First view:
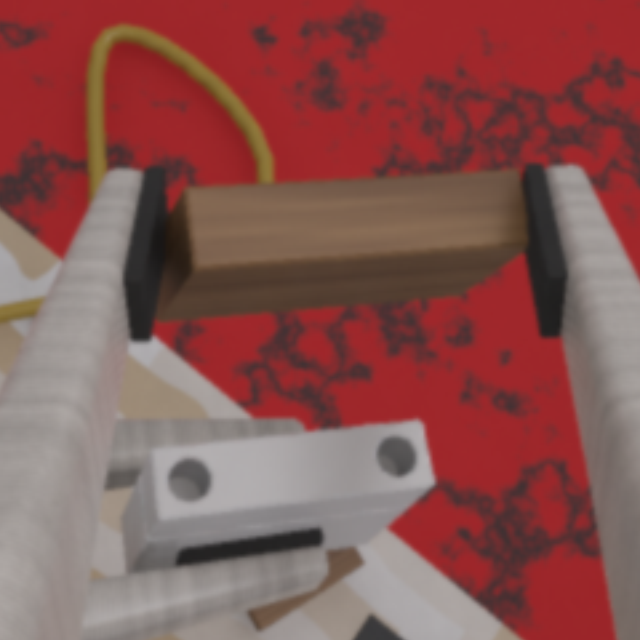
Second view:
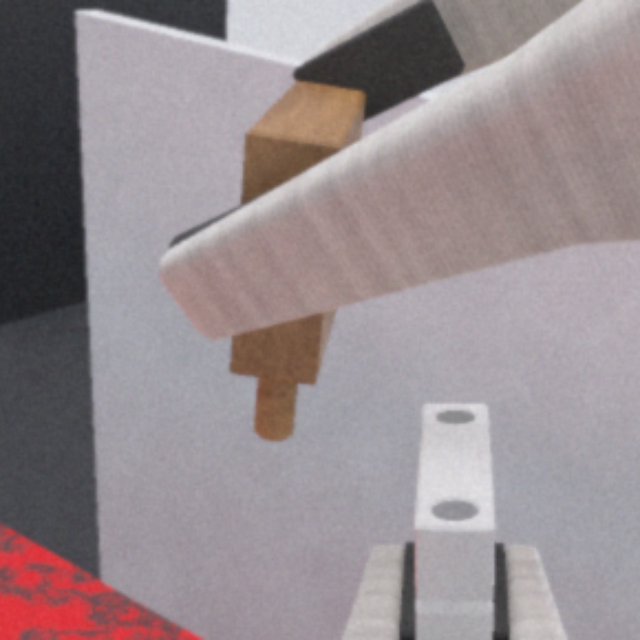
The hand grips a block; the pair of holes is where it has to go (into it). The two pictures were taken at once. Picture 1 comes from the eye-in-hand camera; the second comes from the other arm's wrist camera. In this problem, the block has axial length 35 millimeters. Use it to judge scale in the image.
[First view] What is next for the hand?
Tilt the block's tail end 9° toward the top of the picture, pivoting on its leading end. Shift the block 3.3 mm right and 21.3 mm toward the bottom of the picture. Then slide it straight in.
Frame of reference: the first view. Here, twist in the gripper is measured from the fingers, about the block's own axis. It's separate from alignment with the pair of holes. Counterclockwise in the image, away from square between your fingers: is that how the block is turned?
Yes
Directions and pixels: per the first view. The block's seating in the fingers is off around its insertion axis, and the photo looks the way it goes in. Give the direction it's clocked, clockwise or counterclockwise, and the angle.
counterclockwise, 8°
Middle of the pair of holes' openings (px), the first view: [296, 467]
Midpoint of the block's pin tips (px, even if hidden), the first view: [290, 292]
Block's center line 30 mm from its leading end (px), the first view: [354, 228]
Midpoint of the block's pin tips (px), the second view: [288, 390]
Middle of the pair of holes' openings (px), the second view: [455, 458]
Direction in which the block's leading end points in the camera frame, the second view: [-0.14, 0.87, 0.47]
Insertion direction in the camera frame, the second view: [0.01, 0.88, 0.47]
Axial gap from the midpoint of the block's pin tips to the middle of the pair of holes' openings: 9.2 mm
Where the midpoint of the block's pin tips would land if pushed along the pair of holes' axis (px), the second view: [293, 455]
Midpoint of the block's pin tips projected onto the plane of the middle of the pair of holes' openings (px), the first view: [276, 317]
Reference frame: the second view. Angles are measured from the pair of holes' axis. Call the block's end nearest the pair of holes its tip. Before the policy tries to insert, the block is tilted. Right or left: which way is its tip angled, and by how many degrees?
Left, 9 degrees
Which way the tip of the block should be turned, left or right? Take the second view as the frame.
It should be turned to the right.
